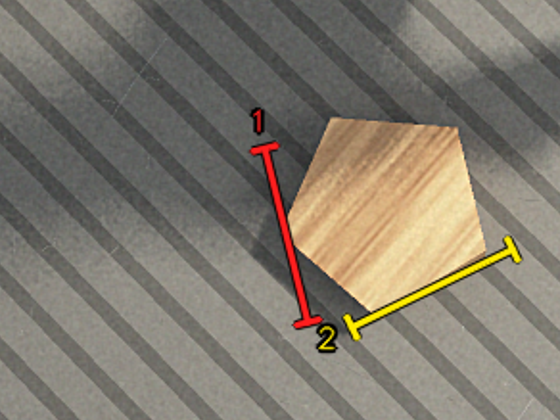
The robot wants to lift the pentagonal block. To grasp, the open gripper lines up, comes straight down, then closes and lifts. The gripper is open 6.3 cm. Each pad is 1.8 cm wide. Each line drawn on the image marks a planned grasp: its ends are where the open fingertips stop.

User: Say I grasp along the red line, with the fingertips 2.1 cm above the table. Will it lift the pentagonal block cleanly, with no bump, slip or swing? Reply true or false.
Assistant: false
